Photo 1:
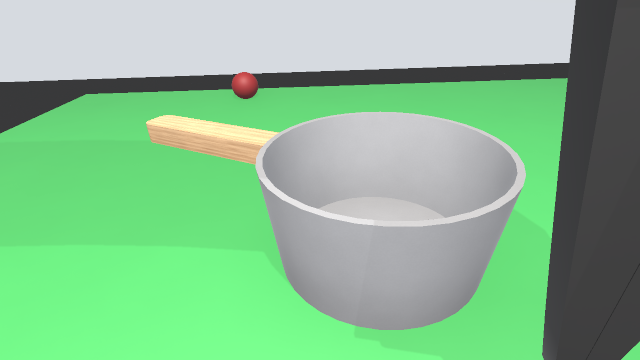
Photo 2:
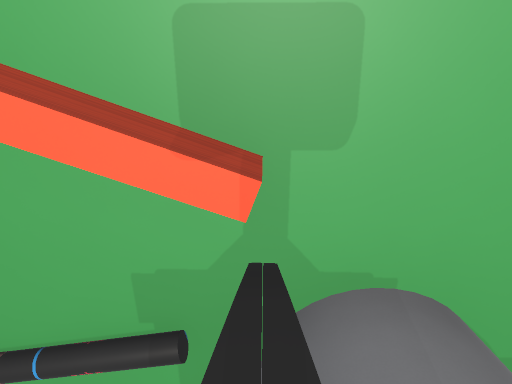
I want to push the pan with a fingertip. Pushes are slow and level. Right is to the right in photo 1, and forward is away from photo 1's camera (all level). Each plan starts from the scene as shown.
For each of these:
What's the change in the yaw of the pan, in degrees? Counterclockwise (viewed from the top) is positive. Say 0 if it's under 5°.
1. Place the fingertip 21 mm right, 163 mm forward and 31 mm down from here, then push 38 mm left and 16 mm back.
13
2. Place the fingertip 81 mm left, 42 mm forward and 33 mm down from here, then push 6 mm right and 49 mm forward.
-9
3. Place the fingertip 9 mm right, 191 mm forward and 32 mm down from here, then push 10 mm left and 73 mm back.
-21
